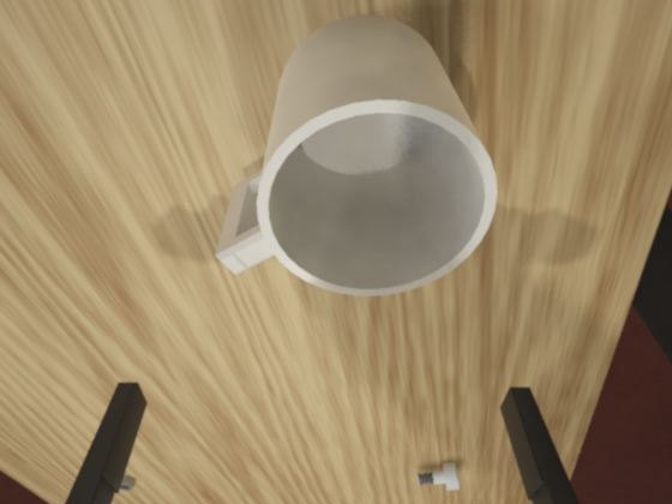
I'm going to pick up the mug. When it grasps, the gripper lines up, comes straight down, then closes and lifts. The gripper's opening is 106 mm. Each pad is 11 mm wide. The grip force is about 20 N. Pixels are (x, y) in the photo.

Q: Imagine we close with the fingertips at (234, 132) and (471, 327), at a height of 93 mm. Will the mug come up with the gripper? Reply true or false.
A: false
